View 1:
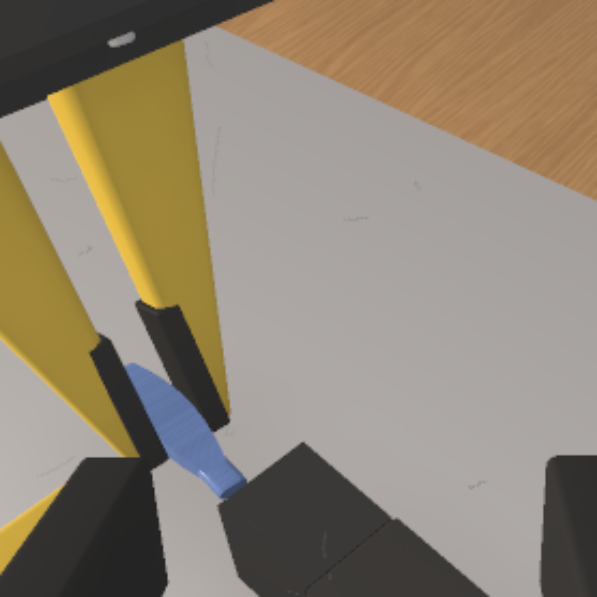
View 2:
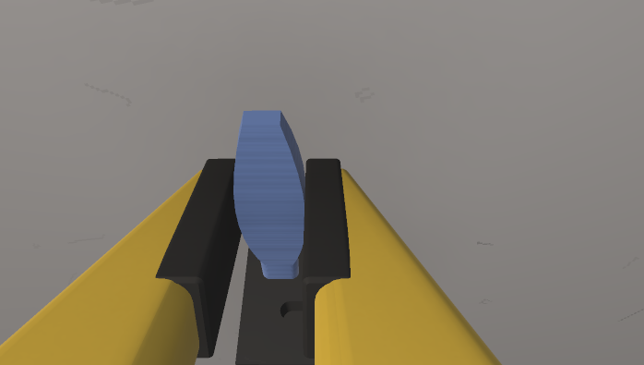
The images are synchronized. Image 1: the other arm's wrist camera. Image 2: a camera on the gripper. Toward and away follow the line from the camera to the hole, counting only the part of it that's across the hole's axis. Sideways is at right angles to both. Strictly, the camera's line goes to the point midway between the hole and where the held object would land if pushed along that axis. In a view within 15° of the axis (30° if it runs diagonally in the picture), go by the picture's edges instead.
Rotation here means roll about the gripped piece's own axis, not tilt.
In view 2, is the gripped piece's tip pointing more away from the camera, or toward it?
Away
